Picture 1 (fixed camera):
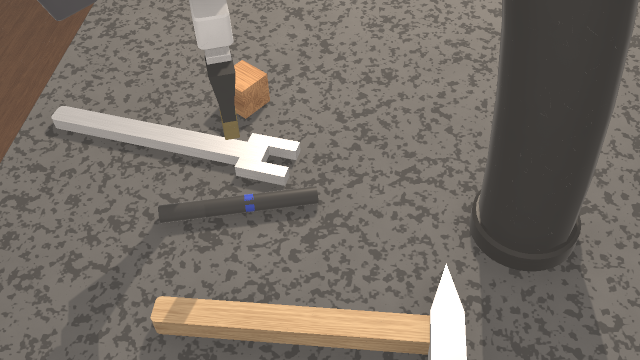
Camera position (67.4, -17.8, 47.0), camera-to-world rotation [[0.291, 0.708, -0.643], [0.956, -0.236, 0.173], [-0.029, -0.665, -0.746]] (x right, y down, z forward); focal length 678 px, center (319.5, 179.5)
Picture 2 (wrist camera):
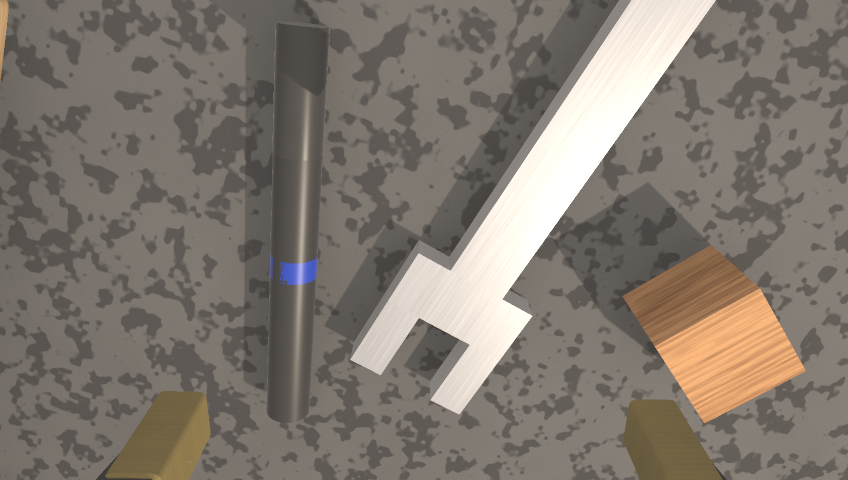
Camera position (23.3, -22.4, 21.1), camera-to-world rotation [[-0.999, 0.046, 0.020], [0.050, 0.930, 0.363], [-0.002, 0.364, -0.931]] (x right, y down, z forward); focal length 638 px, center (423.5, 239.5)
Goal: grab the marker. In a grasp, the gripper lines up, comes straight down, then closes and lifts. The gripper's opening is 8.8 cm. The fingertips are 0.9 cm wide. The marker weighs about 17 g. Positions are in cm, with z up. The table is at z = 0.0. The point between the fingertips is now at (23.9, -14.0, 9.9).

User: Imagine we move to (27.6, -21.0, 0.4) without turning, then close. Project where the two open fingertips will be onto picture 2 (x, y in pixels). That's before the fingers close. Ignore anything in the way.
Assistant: (147, 42) and (430, 47)

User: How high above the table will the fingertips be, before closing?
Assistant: 0.4 cm

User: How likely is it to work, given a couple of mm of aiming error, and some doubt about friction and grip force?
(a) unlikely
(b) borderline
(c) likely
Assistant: c
